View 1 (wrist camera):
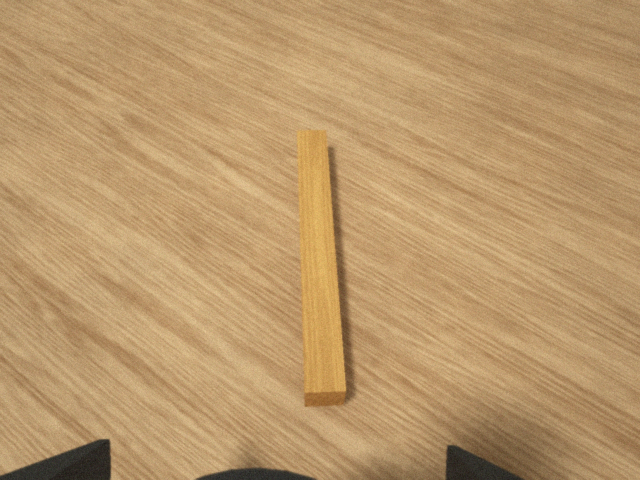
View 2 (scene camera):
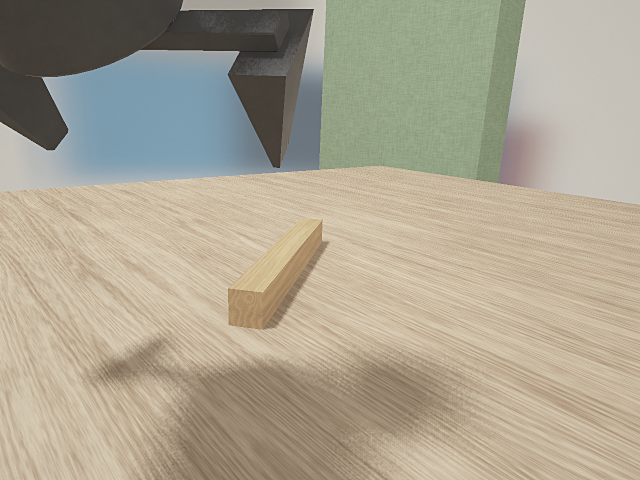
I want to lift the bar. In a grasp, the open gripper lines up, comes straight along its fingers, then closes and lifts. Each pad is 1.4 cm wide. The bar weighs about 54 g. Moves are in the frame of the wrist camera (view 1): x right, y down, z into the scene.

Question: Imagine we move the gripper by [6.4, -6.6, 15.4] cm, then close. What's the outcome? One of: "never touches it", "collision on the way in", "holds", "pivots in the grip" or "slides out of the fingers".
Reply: collision on the way in

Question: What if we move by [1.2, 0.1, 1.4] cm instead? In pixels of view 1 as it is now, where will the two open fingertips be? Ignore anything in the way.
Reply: [164, 444] and [472, 450]
